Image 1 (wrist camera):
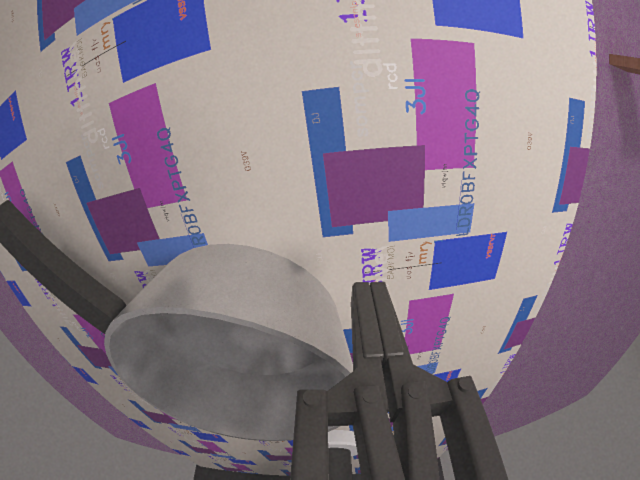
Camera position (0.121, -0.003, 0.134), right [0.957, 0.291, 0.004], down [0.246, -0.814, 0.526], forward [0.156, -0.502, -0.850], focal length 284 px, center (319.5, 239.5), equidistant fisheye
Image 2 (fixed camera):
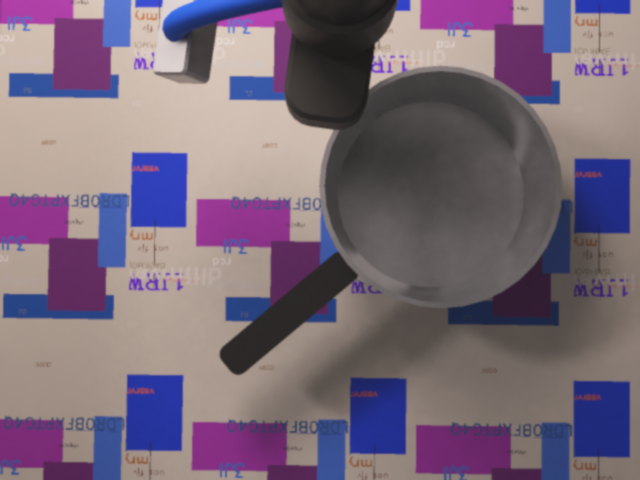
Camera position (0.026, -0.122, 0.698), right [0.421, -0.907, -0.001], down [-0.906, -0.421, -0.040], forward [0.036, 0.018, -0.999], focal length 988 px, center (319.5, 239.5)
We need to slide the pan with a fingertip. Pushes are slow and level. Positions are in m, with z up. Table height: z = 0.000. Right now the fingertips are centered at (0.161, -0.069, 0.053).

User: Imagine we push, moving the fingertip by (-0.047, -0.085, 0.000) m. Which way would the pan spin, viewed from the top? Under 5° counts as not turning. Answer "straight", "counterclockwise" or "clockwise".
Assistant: straight

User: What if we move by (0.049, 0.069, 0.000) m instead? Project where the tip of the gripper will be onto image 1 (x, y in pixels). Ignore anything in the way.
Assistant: (547, 179)

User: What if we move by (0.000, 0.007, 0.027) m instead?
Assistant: (388, 336)

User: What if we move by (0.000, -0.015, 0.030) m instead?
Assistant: (361, 378)

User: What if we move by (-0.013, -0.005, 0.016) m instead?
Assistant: (335, 327)
